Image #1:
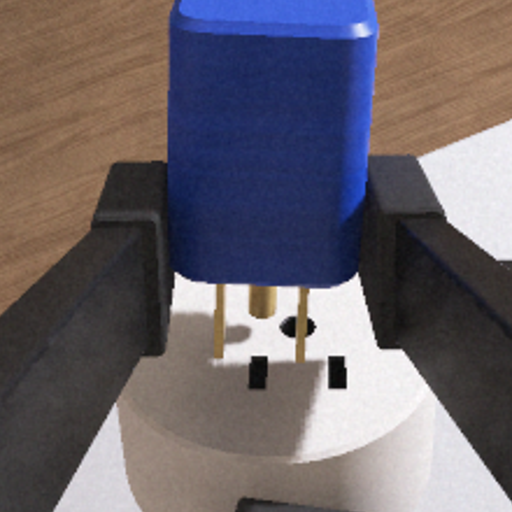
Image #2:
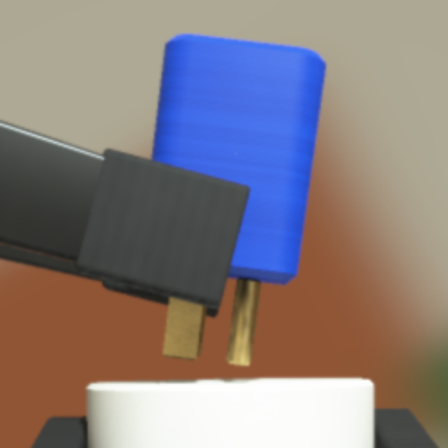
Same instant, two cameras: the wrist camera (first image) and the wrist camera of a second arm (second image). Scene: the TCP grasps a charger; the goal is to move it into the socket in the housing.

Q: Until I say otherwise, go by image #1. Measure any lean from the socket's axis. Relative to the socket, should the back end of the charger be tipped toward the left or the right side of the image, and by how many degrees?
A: Toward the left side, 4 degrees
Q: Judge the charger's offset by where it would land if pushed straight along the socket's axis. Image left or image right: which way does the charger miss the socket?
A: Image left
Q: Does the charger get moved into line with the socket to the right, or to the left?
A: right
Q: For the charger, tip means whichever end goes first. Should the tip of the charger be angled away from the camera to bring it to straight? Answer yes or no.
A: yes
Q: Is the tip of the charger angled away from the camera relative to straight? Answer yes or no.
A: no
